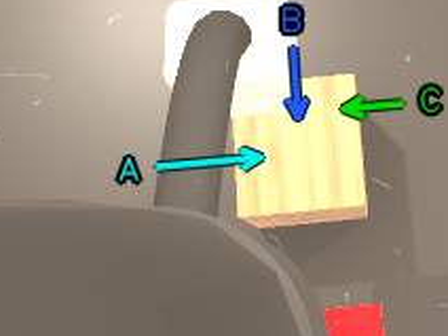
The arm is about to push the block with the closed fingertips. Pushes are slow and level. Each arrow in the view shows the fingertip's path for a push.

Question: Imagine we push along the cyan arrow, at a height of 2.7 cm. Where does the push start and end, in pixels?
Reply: From (158, 166) to (260, 157)

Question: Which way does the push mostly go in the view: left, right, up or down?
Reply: right

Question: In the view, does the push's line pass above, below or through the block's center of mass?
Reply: Through it

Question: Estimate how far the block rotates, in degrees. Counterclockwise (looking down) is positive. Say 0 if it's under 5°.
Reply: 0
